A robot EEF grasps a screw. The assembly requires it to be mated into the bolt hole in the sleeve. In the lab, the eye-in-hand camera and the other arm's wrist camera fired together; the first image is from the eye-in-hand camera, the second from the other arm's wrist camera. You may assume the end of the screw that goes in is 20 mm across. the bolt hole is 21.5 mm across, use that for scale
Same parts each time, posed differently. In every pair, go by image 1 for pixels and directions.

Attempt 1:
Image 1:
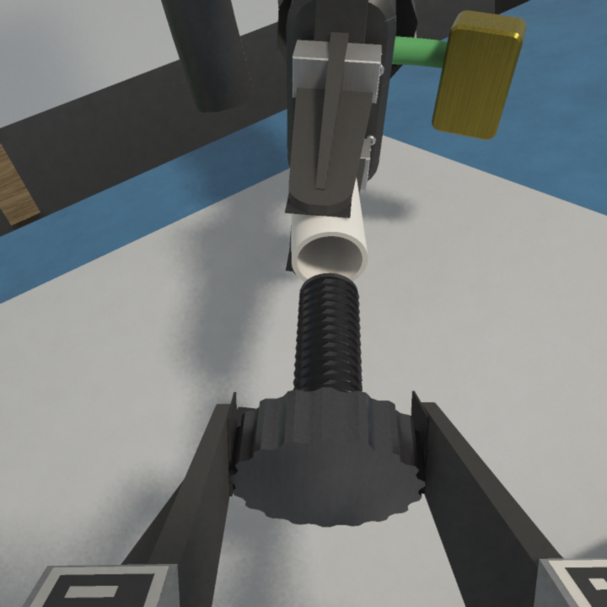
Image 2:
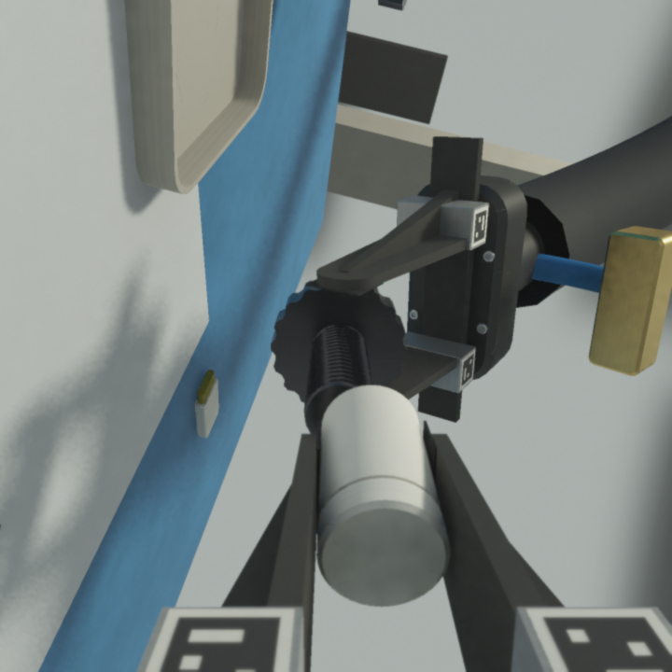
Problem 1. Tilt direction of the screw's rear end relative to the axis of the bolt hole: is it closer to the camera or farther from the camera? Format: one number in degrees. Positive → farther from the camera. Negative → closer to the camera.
0
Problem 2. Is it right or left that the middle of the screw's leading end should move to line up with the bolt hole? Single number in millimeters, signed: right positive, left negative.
+1.0
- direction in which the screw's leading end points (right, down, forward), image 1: [0.04, -0.73, 0.68]

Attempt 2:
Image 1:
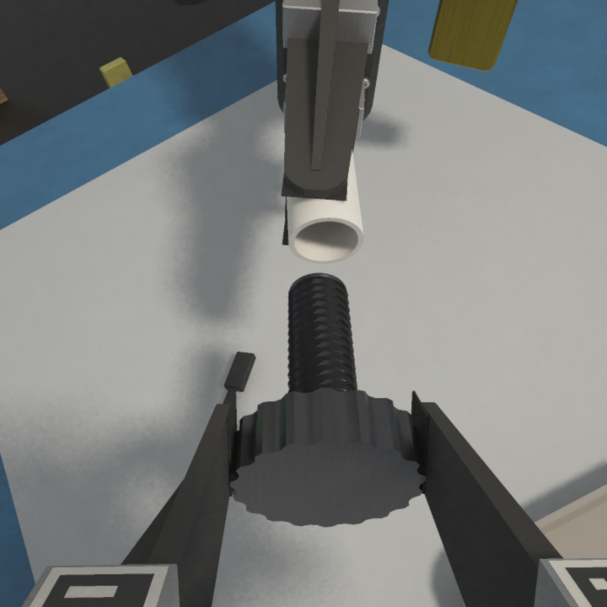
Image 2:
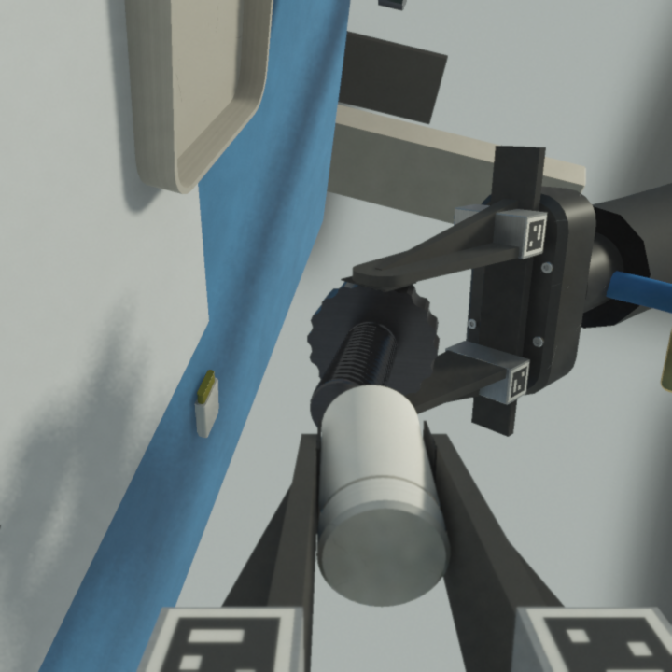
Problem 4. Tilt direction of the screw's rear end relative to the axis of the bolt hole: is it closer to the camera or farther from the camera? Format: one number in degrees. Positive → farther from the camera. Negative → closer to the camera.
-12
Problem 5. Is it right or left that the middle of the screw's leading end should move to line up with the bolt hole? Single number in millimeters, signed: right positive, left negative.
+4.1
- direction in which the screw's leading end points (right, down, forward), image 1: [-0.02, -0.73, 0.68]

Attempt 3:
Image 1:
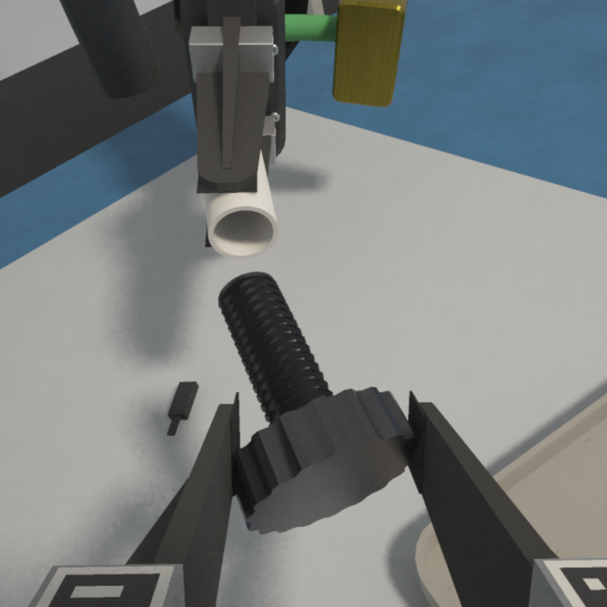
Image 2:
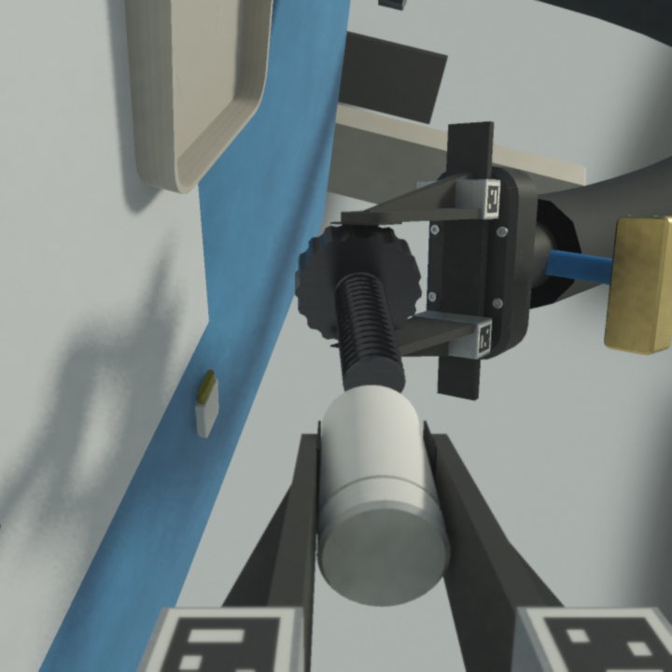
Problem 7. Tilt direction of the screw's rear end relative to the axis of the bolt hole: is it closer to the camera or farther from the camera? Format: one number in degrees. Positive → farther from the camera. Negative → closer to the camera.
+4
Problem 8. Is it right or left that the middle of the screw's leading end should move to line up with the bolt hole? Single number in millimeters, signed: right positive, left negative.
+1.9
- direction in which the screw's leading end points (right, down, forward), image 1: [-0.39, -0.74, 0.55]

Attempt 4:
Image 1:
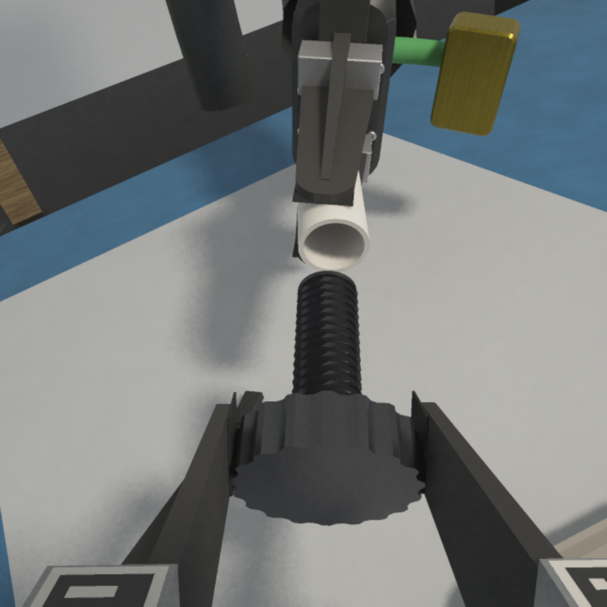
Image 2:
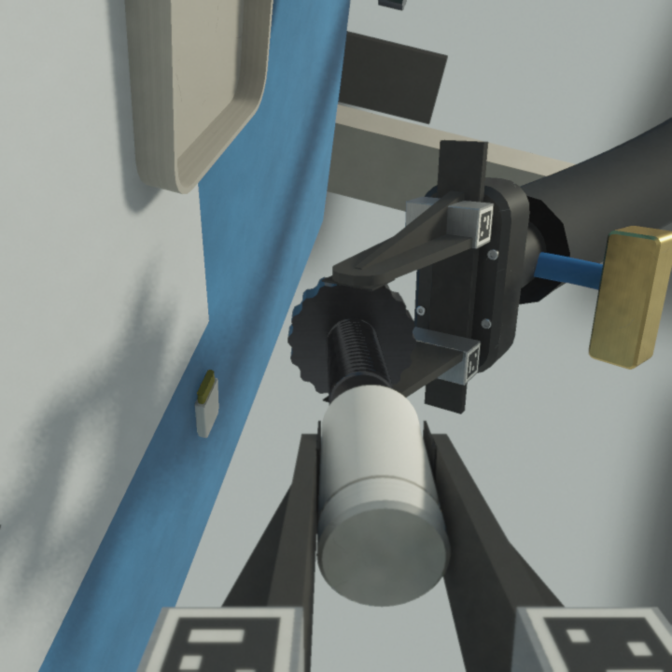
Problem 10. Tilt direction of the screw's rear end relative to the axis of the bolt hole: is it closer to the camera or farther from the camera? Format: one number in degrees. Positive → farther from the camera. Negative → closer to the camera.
+1
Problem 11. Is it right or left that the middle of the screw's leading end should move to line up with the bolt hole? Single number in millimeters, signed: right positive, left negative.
+3.3
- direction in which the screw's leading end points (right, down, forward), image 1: [0.03, -0.75, 0.66]

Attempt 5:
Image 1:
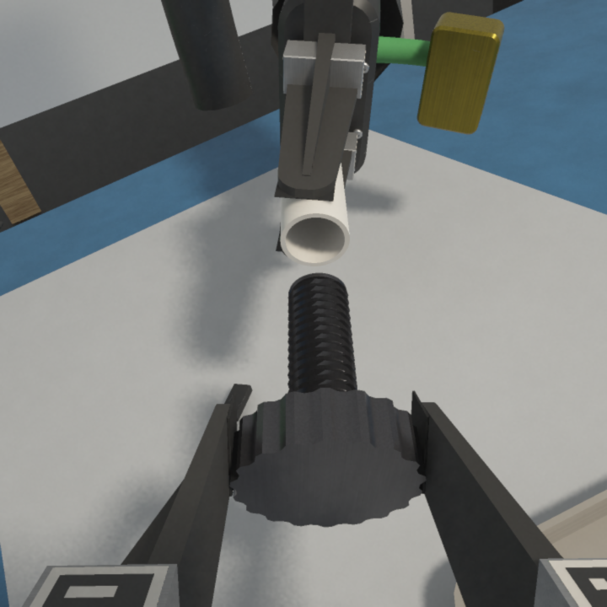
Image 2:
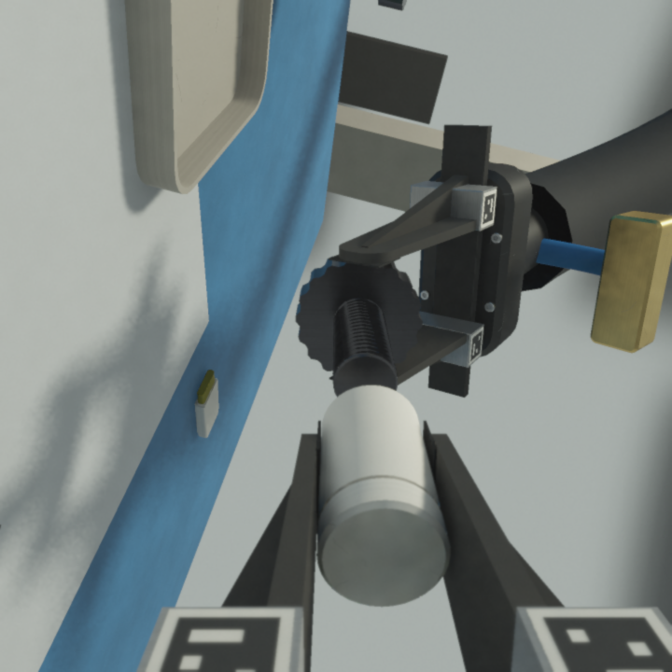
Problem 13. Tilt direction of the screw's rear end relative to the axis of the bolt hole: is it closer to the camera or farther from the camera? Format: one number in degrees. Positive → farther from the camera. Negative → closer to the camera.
0
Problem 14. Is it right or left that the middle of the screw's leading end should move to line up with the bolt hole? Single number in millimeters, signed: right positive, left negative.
0.0
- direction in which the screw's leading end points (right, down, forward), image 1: [-0.02, -0.73, 0.68]
